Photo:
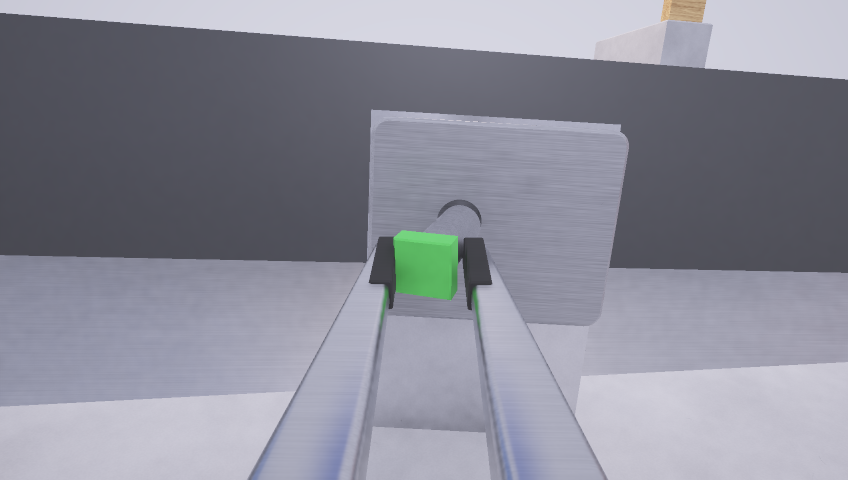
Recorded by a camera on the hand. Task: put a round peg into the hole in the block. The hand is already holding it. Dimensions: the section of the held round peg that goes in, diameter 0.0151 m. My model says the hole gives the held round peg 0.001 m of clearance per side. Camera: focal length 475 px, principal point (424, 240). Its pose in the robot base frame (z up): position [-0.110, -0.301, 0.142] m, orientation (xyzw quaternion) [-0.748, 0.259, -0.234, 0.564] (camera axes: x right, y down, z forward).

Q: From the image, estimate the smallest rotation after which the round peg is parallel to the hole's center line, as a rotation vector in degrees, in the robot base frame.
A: [-5, 4, 18]

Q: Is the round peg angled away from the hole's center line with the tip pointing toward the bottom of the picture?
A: no

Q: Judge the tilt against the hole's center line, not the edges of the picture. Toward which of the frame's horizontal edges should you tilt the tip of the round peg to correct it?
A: Toward the bottom edge

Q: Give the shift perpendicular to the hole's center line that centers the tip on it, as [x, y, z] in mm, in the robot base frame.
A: [0.0, 0.0, -0.2]

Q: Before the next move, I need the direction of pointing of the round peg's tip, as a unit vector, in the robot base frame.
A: [0.86, 0.50, 0.11]

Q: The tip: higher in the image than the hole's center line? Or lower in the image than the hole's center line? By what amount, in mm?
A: higher, 0.2 mm

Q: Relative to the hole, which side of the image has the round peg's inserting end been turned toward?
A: Right

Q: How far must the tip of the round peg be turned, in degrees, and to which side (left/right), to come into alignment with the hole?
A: 19 degrees, left

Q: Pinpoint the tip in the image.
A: (460, 225)

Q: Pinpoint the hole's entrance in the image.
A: (459, 221)

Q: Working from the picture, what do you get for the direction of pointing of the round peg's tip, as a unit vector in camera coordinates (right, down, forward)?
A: [0.33, -0.33, 0.89]

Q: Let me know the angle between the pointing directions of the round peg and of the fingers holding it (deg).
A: 20 deg

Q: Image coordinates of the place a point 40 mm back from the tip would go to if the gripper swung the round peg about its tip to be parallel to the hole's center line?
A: (470, 256)

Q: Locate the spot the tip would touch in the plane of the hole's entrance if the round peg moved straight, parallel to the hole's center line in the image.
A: (459, 221)
